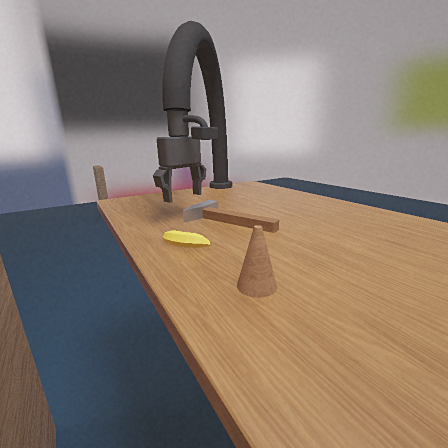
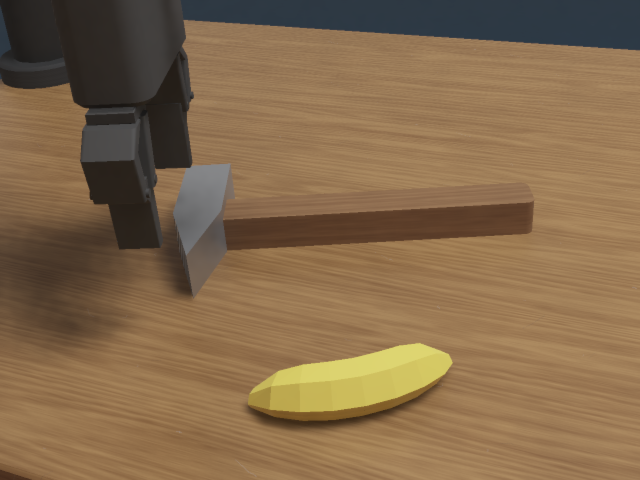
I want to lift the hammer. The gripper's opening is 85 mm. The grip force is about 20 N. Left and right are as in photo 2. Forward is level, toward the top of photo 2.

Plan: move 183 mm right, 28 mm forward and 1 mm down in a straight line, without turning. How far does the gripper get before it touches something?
All the way
